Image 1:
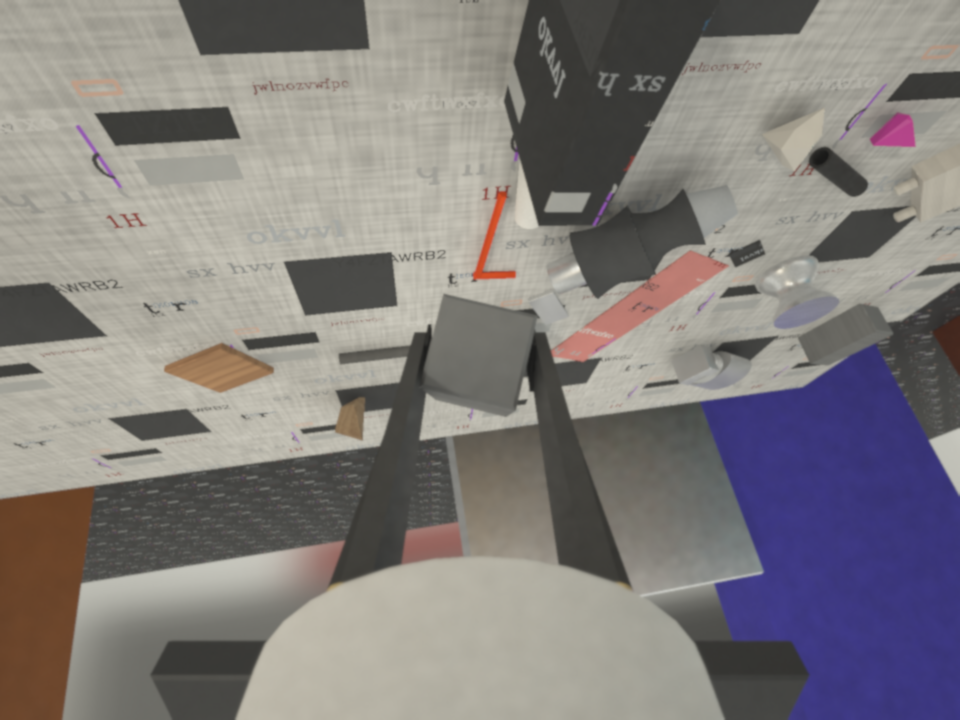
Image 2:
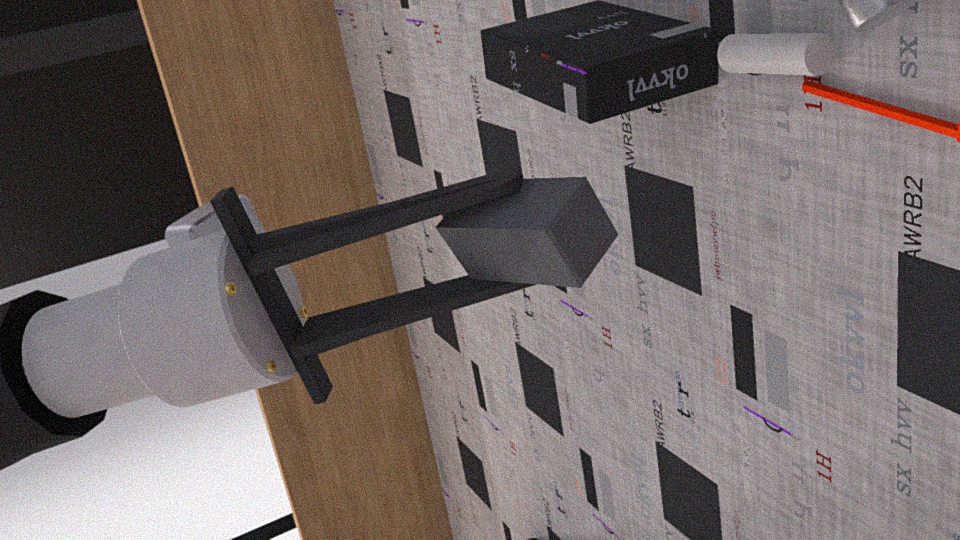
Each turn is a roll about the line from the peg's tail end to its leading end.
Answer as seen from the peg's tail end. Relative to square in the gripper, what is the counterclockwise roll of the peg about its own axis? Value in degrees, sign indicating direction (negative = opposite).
-14
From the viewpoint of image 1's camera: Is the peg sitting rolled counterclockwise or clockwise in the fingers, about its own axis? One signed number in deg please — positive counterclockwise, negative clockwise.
-14
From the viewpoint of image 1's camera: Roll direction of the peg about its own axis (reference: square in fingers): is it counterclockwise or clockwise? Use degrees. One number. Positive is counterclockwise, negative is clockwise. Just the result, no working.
-14
